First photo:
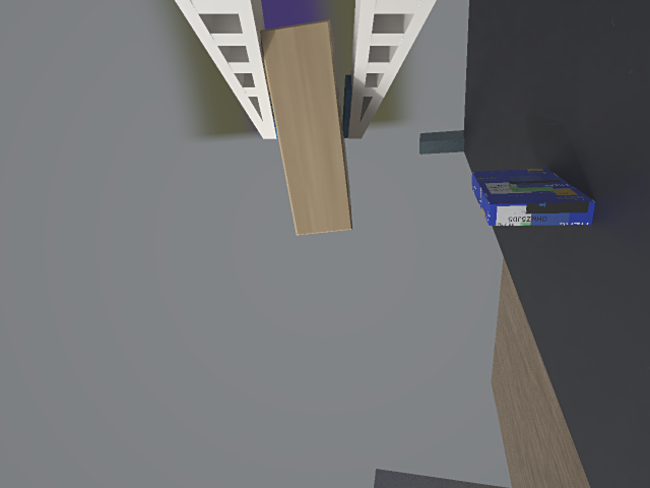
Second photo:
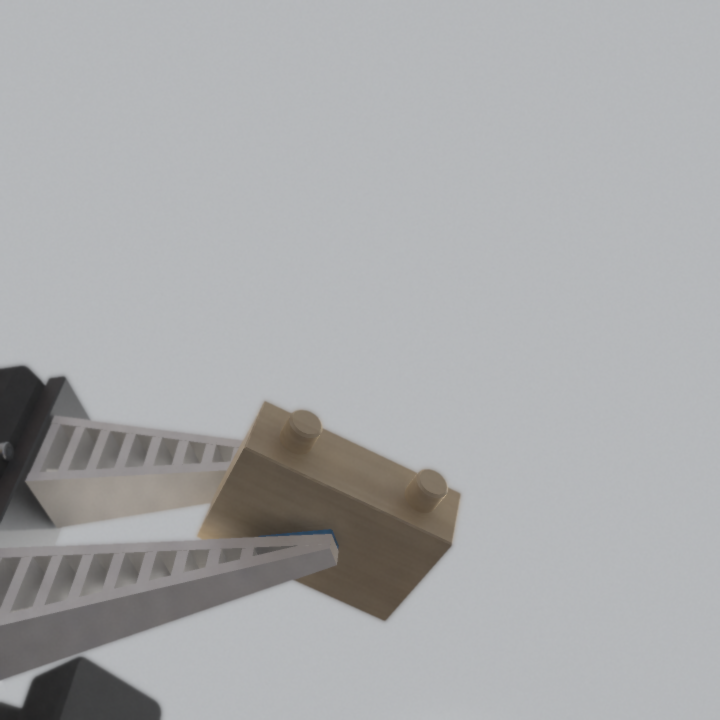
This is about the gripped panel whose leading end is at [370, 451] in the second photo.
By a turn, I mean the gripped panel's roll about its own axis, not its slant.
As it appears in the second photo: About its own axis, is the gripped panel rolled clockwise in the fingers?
Yes
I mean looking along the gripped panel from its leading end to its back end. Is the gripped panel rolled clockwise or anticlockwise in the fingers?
Clockwise
